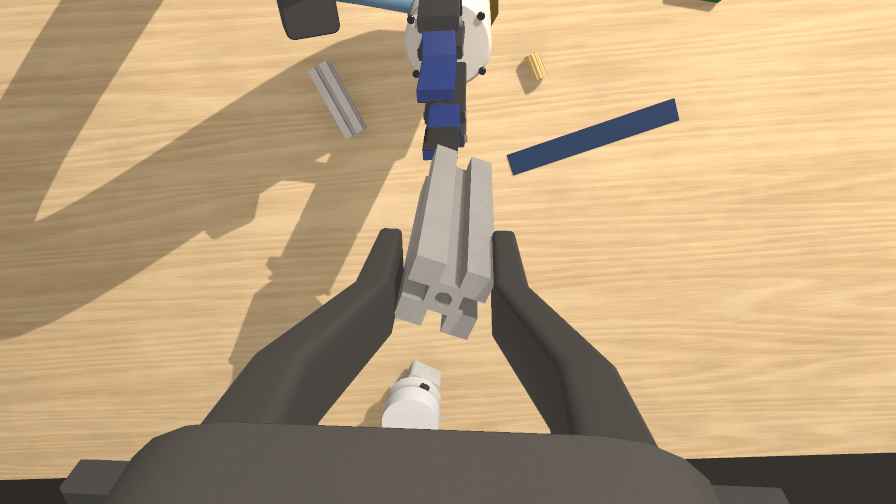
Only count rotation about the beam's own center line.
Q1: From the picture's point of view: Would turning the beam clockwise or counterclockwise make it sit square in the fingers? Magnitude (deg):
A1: Counterclockwise, 20 deg
